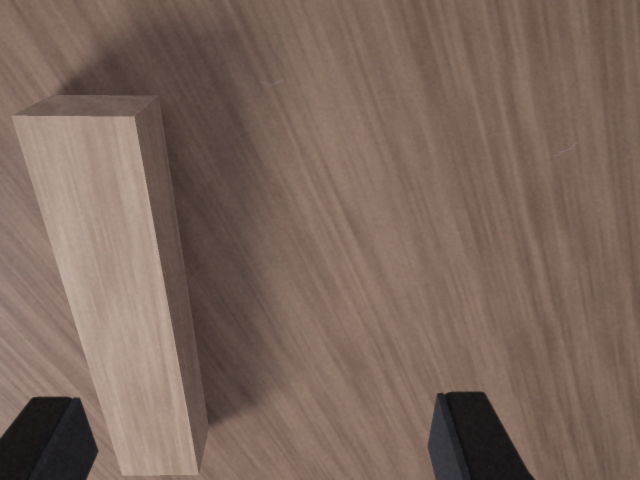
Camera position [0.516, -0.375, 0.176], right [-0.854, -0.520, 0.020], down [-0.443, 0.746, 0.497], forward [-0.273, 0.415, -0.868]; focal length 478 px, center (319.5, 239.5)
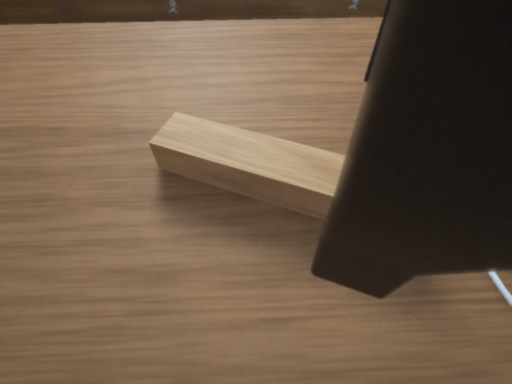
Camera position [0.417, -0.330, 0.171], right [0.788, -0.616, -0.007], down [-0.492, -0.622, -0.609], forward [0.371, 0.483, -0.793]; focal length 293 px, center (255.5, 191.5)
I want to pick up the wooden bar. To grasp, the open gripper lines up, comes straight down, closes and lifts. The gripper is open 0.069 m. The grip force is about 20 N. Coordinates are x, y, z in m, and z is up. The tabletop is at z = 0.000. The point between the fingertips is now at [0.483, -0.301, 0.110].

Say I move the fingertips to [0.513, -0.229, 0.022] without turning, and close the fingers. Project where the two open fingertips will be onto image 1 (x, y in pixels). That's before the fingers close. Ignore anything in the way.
[46, 323] and [217, 322]

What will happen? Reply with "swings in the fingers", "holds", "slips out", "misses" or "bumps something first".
holds
